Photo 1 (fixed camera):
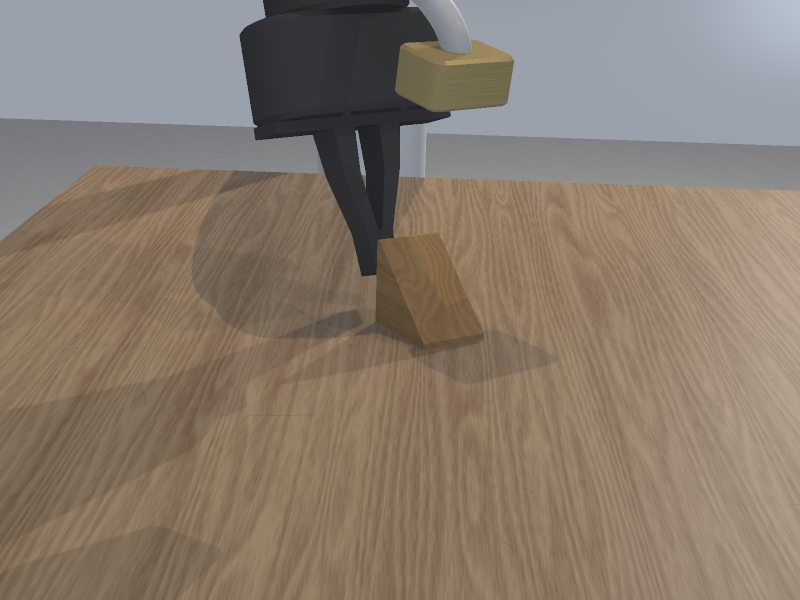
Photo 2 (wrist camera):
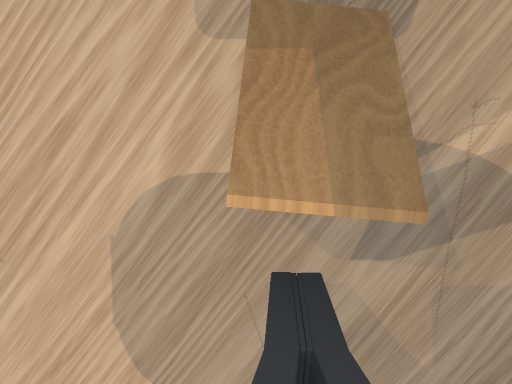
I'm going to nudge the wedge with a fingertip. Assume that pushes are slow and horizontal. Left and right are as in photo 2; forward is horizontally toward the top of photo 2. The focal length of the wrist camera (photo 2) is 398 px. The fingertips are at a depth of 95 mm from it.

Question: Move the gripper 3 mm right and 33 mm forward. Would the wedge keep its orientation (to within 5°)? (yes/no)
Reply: yes

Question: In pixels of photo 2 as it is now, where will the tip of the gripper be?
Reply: (311, 160)
